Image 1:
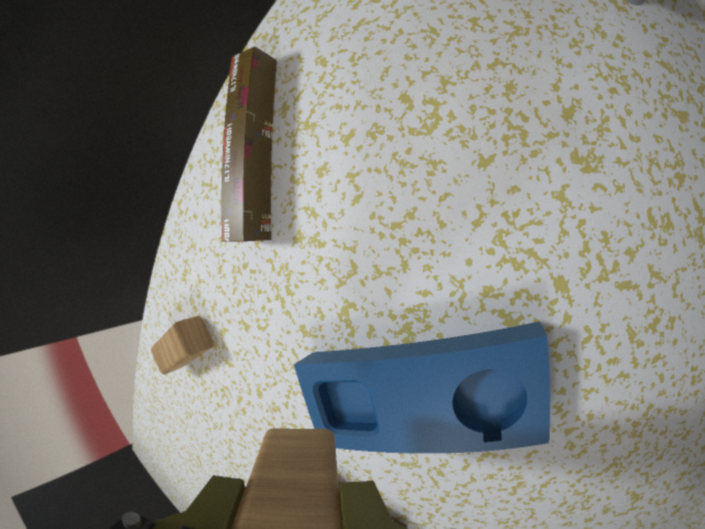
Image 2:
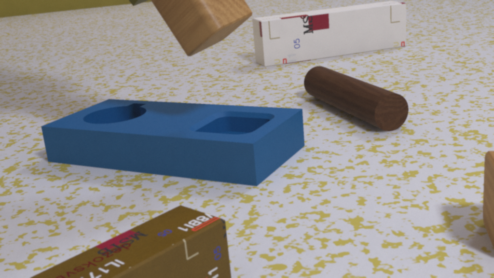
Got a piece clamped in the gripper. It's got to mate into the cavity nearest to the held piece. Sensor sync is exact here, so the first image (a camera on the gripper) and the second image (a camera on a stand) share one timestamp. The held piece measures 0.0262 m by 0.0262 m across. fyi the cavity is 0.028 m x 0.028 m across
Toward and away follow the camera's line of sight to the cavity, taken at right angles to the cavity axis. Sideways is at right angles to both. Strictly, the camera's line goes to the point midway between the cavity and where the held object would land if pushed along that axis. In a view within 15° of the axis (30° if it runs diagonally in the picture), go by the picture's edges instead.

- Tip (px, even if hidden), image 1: [301, 455]
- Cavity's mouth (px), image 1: [345, 409]
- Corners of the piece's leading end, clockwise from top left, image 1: [266, 428], [332, 429], [334, 479], [272, 478]
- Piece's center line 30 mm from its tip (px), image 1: [295, 507]
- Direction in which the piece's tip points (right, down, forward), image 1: [-0.09, 0.04, 1.00]
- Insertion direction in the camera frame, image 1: [0.43, -0.10, 0.89]
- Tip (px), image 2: [220, 35]
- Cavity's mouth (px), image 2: [232, 122]
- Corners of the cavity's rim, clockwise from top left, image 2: [189, 129], [220, 111], [273, 114], [245, 133]
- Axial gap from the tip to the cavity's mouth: 38.9 mm
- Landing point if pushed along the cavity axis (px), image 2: [229, 122]
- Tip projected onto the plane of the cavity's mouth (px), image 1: [346, 408]
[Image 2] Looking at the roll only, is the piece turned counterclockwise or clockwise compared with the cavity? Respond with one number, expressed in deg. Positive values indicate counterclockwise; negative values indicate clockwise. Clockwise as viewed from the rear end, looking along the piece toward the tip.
-13
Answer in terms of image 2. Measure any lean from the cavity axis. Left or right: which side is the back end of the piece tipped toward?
Left
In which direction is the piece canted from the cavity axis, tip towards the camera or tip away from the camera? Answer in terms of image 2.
Towards
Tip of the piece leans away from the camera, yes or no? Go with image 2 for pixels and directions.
No
